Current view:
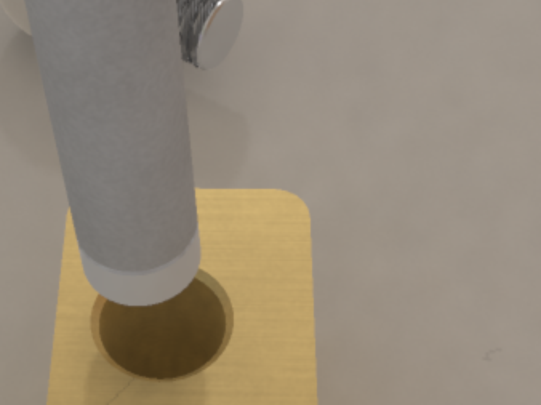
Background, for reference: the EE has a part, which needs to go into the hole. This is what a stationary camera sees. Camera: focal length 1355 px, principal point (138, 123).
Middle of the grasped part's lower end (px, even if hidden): (141, 259)
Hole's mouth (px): (161, 318)
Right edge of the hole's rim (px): (225, 314)
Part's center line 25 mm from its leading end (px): (124, 150)
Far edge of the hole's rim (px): (157, 266)
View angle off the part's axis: 35°
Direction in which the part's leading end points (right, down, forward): [0.09, 0.64, 0.76]
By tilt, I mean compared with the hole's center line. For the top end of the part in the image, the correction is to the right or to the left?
right
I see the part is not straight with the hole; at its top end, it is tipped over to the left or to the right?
It is tipped to the left.
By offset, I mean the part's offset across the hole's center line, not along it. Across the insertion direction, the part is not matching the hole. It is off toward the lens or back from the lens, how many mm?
Back from the lens, 3.2 mm.
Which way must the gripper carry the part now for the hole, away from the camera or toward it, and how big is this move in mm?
Toward the camera, 3.2 mm.
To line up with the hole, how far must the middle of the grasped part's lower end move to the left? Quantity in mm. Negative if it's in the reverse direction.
-2.3
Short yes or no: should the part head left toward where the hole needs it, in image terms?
No
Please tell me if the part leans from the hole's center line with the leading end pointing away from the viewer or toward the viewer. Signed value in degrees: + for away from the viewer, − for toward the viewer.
1
